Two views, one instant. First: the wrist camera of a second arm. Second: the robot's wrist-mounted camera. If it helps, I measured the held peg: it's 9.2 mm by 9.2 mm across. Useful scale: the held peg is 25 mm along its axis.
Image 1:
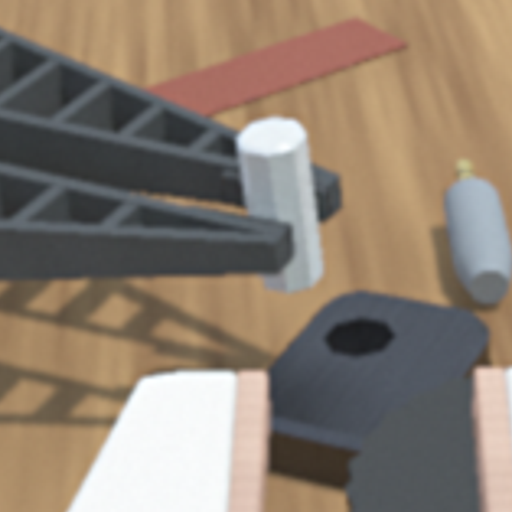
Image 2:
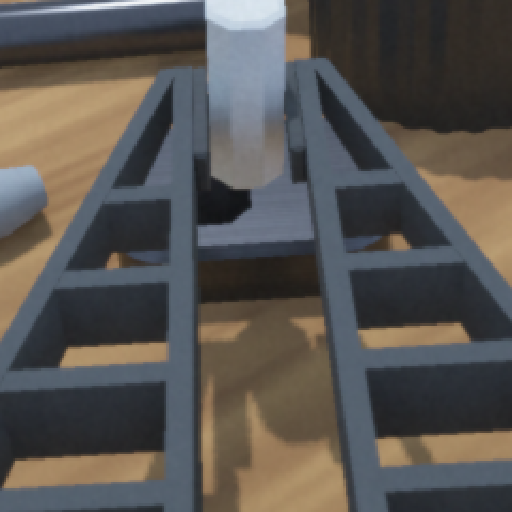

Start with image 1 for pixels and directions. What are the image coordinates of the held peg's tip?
x=291, y=277

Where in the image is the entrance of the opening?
x=359, y=337

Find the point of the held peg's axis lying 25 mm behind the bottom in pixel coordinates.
x=270, y=133

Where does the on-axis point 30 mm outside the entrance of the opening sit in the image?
x=344, y=165

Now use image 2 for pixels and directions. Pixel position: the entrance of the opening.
x=213, y=199

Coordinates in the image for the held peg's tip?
x=246, y=168

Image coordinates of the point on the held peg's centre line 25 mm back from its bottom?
x=245, y=3

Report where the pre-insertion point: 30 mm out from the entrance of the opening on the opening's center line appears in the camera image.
x=196, y=20

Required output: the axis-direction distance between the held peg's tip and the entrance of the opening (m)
0.0121 m

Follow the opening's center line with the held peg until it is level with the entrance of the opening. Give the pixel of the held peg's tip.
x=251, y=236

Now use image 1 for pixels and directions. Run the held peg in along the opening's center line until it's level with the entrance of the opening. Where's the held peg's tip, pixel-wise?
x=298, y=344

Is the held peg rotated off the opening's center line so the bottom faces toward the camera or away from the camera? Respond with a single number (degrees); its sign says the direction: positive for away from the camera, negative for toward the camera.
+3

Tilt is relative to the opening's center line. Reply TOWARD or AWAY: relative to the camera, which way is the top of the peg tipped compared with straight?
TOWARD

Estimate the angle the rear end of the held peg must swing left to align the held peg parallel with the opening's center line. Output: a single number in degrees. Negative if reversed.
-1

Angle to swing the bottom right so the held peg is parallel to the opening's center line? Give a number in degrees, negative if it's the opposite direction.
-1

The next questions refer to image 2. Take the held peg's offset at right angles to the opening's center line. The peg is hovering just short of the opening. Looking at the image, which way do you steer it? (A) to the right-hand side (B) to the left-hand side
B

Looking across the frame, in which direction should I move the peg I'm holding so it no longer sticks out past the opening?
To the left.
